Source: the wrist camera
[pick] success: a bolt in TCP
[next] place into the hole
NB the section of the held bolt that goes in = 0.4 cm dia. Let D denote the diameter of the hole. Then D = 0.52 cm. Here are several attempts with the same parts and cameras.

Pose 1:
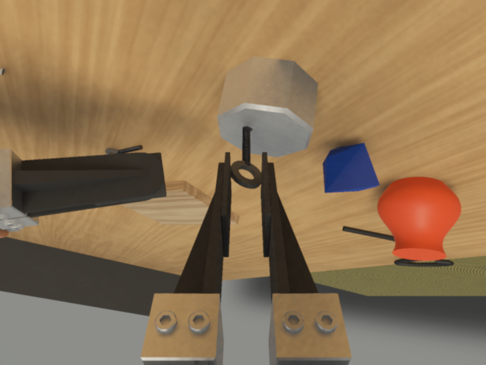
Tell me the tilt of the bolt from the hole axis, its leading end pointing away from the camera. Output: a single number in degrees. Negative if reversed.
27.2
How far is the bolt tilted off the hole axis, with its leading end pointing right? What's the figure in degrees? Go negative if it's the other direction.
-5.8
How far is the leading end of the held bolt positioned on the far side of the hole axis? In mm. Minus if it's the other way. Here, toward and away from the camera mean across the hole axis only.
-2.4
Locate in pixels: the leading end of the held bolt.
[246, 129]
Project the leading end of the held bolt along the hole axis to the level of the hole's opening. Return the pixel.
[246, 126]
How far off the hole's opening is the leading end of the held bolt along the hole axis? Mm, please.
1.4 mm

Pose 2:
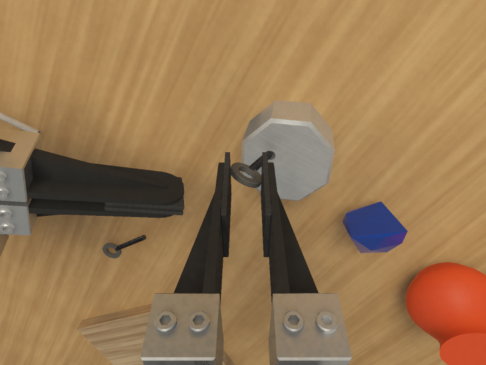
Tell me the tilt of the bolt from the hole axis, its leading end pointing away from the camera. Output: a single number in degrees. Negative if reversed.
10.1
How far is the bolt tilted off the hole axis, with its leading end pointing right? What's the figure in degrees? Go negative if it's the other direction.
12.6
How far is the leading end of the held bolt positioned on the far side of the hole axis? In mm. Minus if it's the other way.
-2.4
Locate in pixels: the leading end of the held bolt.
[269, 154]
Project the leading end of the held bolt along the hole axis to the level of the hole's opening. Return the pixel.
[269, 151]
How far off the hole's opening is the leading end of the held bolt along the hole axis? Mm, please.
3.1 mm

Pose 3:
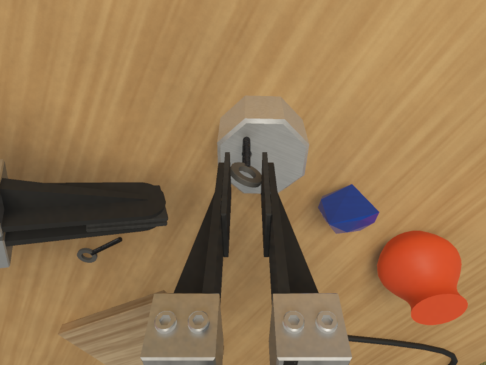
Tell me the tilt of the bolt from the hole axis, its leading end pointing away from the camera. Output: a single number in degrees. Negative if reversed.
6.0
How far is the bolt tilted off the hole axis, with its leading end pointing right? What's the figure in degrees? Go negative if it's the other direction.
0.1
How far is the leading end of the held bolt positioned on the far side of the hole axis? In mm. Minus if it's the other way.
-9.1
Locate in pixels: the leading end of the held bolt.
[246, 139]
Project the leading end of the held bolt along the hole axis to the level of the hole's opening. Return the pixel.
[246, 139]
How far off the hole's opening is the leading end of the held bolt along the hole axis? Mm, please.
0.3 mm

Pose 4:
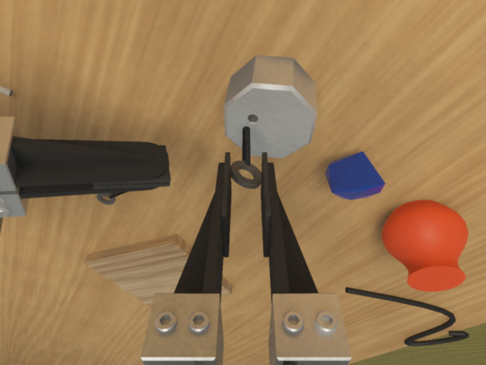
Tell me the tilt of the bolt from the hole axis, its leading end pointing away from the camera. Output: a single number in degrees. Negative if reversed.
6.9
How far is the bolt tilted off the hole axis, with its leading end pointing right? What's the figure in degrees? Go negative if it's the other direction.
-5.2
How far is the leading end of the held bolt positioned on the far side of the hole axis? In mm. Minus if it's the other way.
-0.8
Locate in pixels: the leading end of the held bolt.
[246, 129]
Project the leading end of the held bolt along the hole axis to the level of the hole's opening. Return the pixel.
[248, 117]
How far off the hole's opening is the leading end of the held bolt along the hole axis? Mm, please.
10.0 mm

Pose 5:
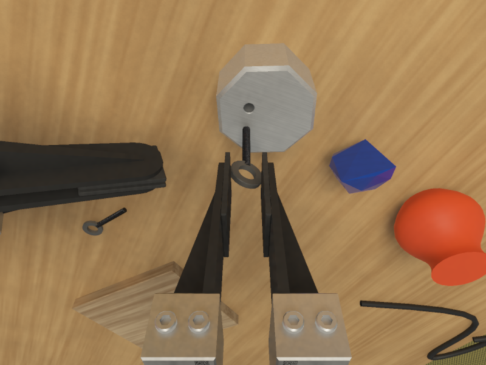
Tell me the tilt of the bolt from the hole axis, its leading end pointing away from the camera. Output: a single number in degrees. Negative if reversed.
0.0
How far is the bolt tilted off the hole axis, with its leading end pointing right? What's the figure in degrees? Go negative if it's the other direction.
0.0
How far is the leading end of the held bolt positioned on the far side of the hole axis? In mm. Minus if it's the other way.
10.9
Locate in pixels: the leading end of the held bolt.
[246, 129]
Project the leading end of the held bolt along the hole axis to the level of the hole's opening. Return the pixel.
[246, 127]
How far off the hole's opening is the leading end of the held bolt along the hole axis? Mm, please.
1.4 mm

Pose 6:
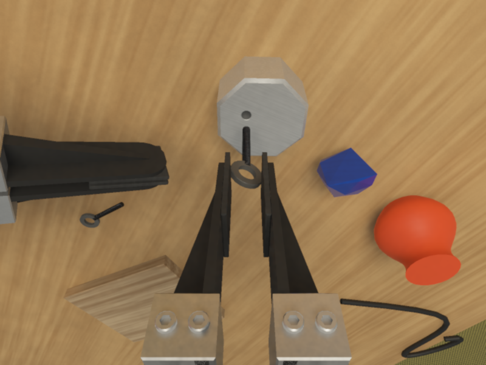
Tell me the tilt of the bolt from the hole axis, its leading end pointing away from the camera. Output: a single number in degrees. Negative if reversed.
0.0
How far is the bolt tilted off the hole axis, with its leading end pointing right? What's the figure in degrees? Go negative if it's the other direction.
0.0
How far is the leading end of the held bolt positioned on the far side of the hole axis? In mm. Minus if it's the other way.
0.0
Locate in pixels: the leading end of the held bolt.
[246, 129]
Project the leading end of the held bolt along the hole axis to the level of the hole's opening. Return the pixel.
[246, 115]
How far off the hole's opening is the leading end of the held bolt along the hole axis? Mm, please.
13.3 mm

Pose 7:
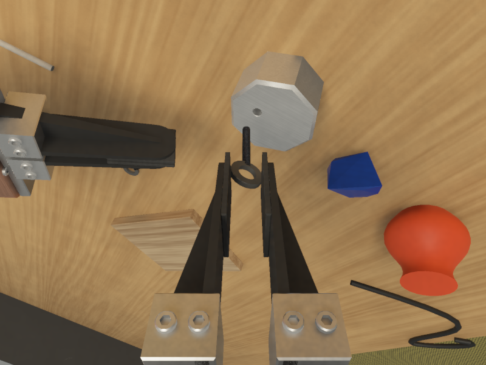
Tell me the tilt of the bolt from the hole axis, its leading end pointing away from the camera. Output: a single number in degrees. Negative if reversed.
13.5
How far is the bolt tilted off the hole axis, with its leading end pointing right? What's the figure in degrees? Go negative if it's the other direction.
-11.6
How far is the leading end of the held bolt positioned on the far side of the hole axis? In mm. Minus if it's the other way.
-7.1
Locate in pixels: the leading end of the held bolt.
[246, 129]
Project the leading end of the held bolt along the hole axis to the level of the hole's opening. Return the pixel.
[257, 101]
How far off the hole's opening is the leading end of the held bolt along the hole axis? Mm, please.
22.6 mm

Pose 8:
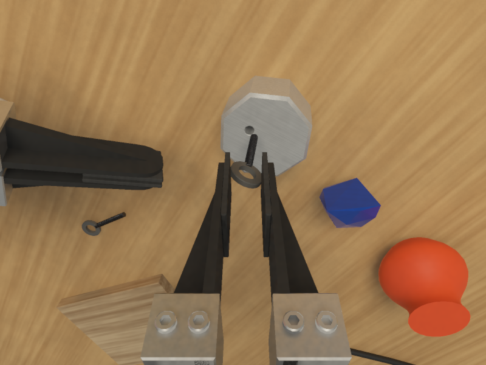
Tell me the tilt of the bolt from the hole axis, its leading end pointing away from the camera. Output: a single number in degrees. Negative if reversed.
0.0
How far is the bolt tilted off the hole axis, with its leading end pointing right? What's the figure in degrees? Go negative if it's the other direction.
0.0
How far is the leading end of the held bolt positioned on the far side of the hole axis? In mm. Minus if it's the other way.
-1.6
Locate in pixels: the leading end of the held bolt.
[254, 137]
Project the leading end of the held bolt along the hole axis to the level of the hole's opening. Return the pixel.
[255, 129]
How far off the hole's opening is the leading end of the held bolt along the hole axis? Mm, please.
9.0 mm
